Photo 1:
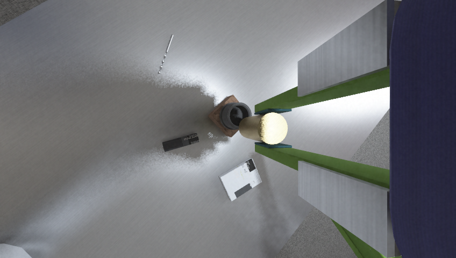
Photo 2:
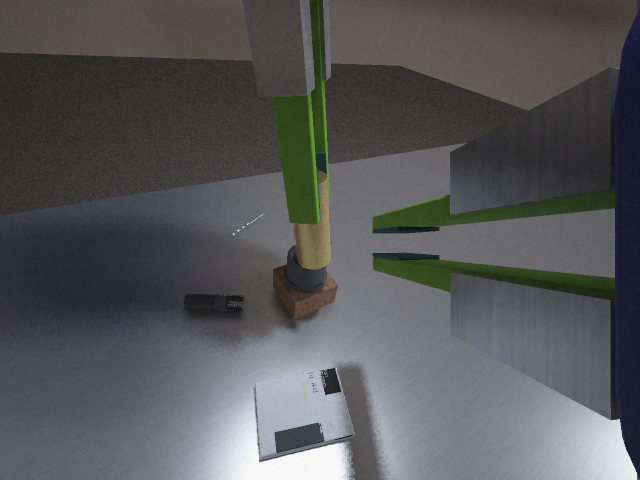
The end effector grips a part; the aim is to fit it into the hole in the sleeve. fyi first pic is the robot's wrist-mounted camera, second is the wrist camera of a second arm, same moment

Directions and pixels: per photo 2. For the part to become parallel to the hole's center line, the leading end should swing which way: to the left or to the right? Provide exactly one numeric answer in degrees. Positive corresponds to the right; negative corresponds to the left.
-10

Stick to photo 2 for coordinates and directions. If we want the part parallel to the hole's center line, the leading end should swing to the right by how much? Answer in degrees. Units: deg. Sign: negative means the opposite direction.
-10

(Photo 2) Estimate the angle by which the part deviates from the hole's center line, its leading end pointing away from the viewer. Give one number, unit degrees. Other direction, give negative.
-4

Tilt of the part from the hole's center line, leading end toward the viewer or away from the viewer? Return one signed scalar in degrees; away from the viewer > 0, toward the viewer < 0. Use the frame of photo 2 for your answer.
-4

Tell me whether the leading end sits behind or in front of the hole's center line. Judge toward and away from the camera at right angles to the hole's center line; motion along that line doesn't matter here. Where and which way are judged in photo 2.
In front

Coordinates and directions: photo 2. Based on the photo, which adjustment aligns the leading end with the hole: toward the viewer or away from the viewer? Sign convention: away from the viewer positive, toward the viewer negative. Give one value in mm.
16.1

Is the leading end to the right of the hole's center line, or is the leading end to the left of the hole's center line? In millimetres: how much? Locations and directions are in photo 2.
Right, 5.6 mm
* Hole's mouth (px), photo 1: [239, 115]
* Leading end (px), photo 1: [249, 127]
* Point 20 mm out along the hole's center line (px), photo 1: [246, 115]
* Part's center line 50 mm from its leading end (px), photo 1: [263, 128]
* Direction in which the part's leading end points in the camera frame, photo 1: [-0.16, -0.02, 0.99]
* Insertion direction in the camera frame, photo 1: [-0.34, -0.06, 0.94]
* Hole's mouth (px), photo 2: [307, 255]
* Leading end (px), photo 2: [314, 258]
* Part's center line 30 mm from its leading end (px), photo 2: [311, 227]
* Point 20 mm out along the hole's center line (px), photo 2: [309, 238]
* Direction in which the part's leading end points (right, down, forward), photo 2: [0.05, 0.81, 0.59]
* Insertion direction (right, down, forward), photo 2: [-0.12, 0.76, 0.64]
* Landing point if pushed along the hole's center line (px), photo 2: [312, 269]
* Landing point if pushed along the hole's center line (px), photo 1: [244, 127]
